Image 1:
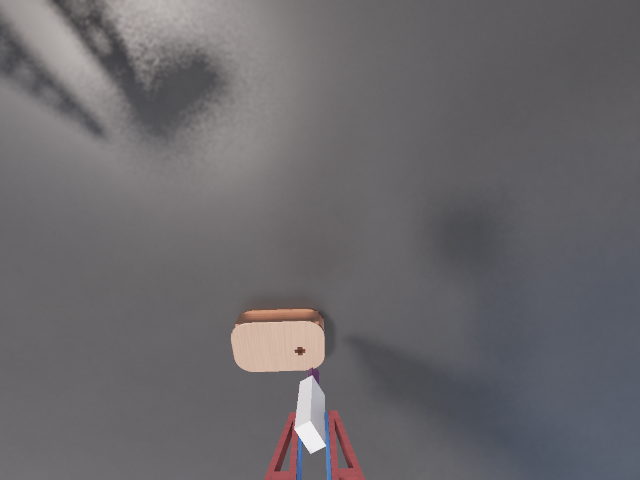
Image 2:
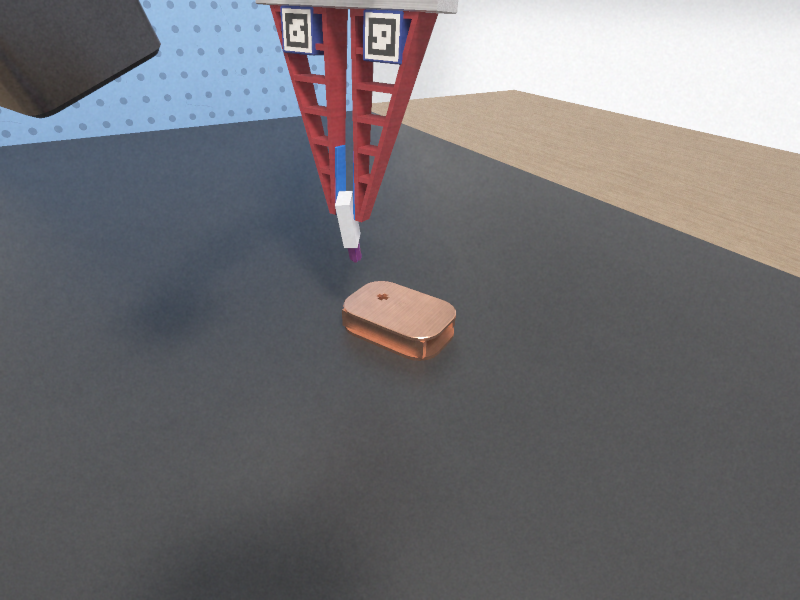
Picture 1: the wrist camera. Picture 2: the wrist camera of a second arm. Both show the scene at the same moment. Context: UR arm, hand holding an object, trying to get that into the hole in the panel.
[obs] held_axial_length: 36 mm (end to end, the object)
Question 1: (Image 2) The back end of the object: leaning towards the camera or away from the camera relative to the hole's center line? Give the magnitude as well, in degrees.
11.7 degrees towards
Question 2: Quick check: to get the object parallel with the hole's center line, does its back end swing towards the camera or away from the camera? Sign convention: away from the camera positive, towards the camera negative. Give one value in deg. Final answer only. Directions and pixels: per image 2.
11.7
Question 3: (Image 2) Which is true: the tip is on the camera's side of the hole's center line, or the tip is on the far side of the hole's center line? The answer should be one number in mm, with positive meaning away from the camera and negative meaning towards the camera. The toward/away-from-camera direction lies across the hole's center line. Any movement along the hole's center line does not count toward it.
-4.2
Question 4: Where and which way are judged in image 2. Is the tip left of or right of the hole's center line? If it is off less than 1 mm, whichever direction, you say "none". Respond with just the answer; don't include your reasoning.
Left
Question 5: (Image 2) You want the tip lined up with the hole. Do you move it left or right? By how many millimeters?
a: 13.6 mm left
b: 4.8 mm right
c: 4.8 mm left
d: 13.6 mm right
d
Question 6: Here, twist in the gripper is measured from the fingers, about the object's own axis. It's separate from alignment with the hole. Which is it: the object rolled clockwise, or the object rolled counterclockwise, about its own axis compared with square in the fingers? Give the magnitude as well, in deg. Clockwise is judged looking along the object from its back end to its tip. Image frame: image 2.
Unclear from this view: probably between 17.0 degrees counterclockwise and 46.0 degrees counterclockwise. I'd look again from closer, or from another side.
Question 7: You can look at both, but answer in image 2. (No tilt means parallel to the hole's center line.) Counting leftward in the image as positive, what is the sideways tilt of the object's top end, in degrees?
6.9°
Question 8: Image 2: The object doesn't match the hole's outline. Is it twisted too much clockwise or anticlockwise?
anticlockwise
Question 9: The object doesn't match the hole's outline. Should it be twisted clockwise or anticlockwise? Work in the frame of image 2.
clockwise
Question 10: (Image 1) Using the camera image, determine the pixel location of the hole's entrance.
(300, 351)
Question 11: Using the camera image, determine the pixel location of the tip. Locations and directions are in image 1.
(313, 371)
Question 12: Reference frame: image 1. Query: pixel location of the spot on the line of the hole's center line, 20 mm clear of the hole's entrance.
(298, 380)
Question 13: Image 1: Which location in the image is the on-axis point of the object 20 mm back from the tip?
(311, 401)
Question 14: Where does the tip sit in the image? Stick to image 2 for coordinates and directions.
(356, 259)
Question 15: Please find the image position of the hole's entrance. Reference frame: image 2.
(382, 296)
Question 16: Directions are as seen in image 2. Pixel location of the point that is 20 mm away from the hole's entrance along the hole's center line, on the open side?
(382, 264)
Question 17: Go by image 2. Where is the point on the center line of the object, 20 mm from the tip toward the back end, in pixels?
(349, 227)
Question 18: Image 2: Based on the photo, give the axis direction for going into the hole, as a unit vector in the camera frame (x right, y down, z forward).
[-0.02, 0.84, 0.54]
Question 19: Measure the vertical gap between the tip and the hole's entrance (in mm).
24.8
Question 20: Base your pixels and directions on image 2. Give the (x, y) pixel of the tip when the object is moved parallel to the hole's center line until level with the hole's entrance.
(357, 301)
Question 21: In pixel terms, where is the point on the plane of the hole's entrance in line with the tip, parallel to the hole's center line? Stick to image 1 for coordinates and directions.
(313, 336)
